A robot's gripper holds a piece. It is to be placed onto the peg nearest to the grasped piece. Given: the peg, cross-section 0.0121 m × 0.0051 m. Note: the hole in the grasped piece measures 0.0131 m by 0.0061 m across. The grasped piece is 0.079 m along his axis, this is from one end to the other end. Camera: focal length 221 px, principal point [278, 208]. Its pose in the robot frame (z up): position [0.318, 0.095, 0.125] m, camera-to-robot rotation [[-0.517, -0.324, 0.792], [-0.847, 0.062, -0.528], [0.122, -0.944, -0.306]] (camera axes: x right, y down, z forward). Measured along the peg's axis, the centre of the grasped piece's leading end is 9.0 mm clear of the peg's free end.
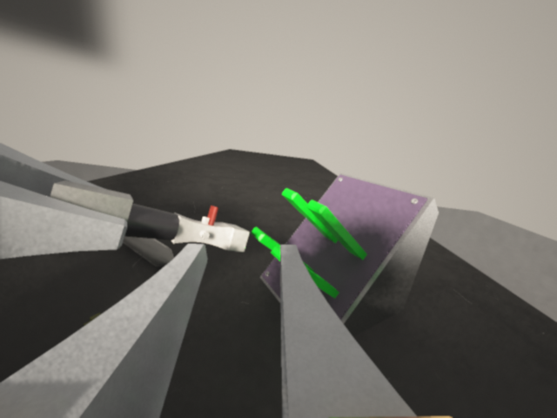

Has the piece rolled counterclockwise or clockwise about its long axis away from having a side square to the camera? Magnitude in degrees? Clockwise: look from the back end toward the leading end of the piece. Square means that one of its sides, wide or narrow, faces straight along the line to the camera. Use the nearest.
10° clockwise

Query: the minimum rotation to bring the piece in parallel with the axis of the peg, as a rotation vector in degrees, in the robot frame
[20, 1, -1]

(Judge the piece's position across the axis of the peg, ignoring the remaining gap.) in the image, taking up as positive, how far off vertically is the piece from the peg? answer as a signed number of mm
-8.2 mm

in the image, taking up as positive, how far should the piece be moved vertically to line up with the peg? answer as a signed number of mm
+8.2 mm

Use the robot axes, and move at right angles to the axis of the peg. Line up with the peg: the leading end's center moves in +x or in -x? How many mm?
2.2 mm +x

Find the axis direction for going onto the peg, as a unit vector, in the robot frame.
[0.00, -0.79, -0.62]

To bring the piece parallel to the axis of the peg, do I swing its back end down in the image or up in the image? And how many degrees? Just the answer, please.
20° up

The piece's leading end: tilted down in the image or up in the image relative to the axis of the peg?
up

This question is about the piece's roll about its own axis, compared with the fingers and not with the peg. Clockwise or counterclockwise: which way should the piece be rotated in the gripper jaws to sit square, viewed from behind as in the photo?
Clockwise

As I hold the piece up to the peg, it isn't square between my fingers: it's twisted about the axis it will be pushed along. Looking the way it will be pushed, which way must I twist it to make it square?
Clockwise

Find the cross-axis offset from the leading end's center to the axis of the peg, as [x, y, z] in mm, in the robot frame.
[2.2, -4.9, 6.3]

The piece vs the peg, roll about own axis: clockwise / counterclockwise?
counterclockwise

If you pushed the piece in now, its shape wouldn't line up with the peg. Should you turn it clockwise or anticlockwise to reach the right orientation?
Turn it clockwise.

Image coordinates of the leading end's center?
[239, 237]

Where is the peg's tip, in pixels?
[256, 232]

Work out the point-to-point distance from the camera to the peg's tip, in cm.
13.8 cm

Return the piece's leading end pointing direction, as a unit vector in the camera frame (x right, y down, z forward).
[0.76, 0.22, 0.61]

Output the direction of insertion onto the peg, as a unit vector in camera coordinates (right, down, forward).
[0.59, 0.53, 0.60]

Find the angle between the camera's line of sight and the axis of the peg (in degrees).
53

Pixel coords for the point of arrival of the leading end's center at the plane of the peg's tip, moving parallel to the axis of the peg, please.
[249, 244]
